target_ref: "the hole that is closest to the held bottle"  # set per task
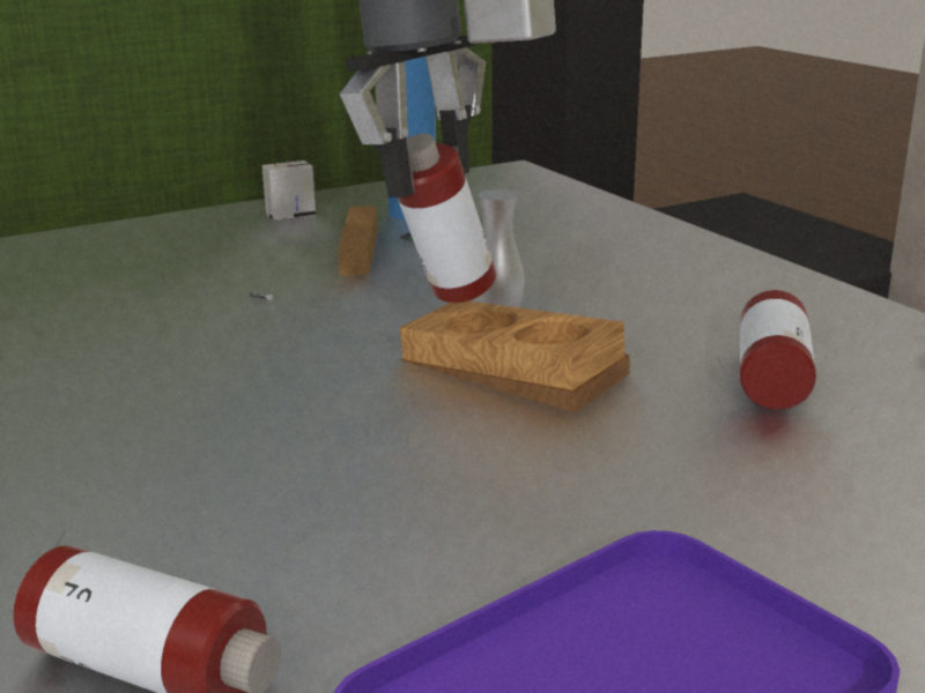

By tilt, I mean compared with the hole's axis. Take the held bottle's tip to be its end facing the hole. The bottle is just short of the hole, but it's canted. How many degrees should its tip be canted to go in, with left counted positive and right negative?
+11°

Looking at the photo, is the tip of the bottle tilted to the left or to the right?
To the right.

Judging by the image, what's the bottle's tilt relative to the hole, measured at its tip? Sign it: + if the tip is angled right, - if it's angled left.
11°

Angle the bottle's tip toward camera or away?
toward

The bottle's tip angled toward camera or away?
away

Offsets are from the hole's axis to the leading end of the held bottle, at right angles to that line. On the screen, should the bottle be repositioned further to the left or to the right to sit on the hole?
It should be repositioned further to the right.

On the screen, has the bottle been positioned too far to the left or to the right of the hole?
It has been positioned too far to the left.

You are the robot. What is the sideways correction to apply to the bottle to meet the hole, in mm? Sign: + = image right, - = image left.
+7 mm
